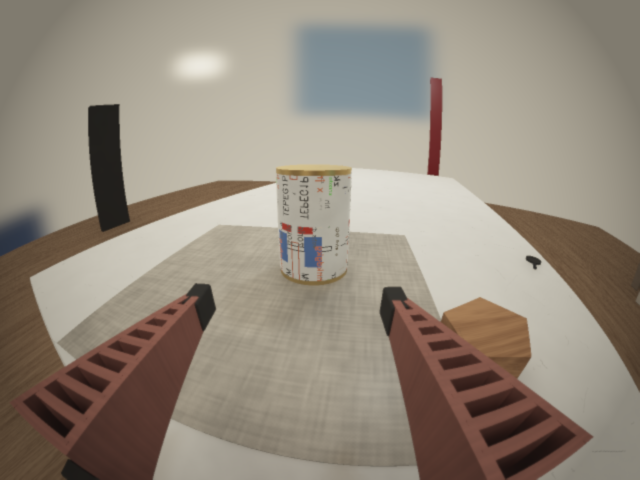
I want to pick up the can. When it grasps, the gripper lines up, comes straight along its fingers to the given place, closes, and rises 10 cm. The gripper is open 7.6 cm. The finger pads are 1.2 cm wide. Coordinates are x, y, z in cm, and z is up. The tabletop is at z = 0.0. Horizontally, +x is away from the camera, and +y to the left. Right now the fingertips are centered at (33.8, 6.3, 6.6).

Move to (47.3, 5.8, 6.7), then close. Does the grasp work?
No.

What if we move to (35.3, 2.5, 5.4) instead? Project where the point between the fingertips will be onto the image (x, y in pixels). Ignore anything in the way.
(371, 303)

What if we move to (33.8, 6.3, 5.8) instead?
(295, 314)

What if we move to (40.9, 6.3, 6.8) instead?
(304, 238)

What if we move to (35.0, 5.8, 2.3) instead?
(308, 349)

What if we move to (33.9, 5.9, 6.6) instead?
(303, 299)

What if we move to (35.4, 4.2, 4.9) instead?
(338, 309)

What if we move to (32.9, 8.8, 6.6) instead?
(233, 311)
